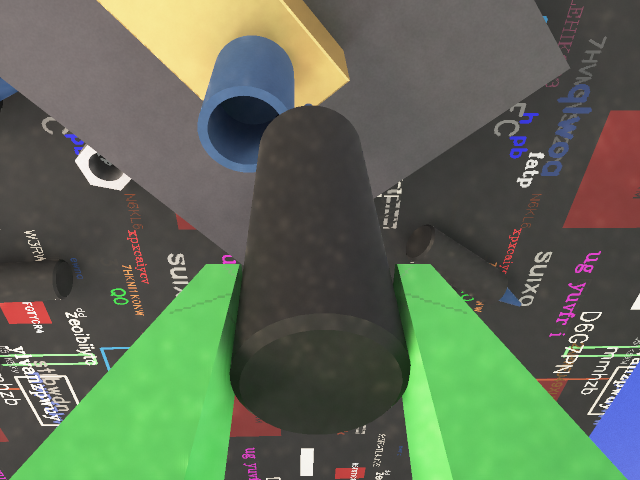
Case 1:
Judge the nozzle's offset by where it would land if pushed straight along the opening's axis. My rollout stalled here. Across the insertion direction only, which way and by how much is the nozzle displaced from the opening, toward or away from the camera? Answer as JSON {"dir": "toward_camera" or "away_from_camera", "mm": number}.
{"dir": "toward_camera", "mm": 8.2}
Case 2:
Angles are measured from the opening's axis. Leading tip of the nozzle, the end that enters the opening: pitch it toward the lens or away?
Toward the lens
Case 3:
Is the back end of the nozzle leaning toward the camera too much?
Yes
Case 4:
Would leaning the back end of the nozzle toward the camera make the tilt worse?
Yes
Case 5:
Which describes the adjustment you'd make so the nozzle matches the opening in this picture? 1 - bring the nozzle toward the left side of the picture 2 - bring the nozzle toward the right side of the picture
1
